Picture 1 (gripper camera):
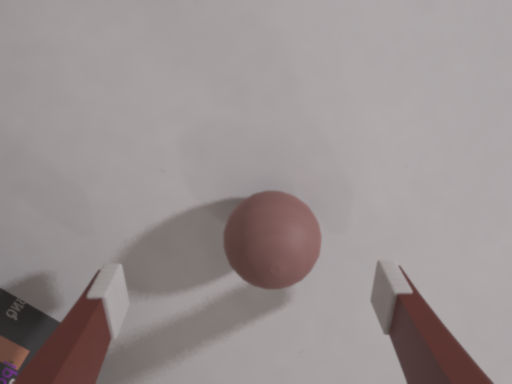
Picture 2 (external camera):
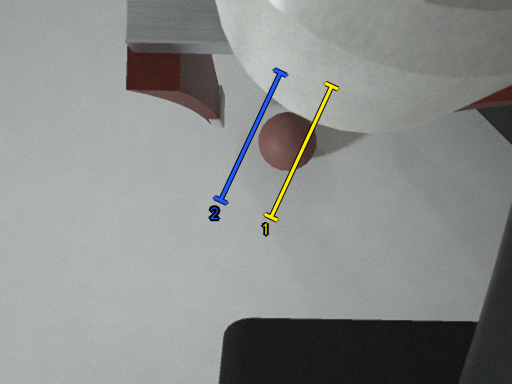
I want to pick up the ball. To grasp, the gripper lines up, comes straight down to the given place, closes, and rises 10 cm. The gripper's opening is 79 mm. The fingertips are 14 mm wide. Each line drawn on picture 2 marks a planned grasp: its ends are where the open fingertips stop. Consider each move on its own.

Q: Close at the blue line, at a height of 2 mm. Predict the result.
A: A finger catches its edge, and pushes it aside.

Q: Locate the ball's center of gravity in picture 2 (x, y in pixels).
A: (287, 141)

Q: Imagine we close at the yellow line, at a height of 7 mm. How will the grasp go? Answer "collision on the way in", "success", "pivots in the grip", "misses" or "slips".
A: success
